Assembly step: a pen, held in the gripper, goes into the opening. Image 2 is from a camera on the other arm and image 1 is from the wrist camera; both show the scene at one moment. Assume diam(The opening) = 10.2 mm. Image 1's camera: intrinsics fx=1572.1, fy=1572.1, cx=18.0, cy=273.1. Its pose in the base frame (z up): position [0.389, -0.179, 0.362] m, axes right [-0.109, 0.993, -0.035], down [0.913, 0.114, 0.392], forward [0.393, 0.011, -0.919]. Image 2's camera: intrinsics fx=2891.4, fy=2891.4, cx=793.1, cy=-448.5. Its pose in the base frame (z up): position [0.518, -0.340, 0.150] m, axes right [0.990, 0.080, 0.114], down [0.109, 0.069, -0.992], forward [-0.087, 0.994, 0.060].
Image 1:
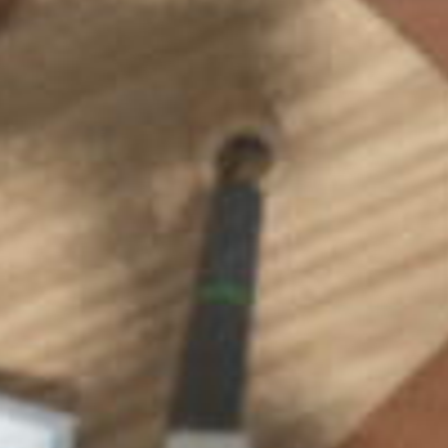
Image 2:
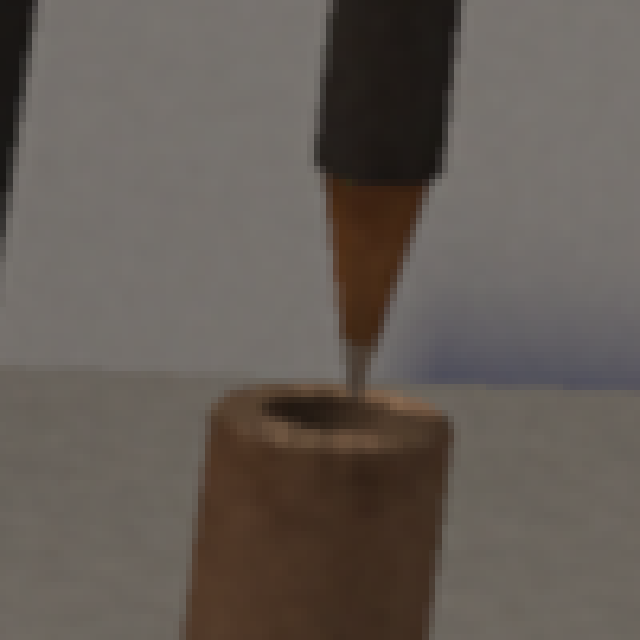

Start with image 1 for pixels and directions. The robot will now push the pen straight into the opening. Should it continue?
No. Tilt the pen's back end 8° right and 3° farther from the camera, pivoting on its leading end. Move the pen 0.5 mm right and 1.1 mm closer to the camera. Then slide it straight in.
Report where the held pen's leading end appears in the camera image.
(242, 170)
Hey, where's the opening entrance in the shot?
(243, 160)
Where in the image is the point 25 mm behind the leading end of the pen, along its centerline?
(235, 220)
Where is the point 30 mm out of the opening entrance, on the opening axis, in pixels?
(261, 222)
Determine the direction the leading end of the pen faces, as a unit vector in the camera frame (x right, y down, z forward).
[0.18, -0.38, 0.91]
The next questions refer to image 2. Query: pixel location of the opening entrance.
(333, 412)
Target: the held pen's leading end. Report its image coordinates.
(354, 394)
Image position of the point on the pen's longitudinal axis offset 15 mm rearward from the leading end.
(376, 185)
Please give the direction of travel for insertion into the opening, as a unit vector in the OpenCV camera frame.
[-0.11, 0.99, -0.06]
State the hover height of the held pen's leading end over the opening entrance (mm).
1.4
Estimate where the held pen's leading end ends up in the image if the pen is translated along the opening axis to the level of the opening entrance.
(351, 415)
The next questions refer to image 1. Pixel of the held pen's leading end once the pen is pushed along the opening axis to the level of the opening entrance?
(242, 167)
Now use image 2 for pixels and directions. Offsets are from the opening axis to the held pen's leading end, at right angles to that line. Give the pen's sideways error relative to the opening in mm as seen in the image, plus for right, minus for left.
+1.2 mm
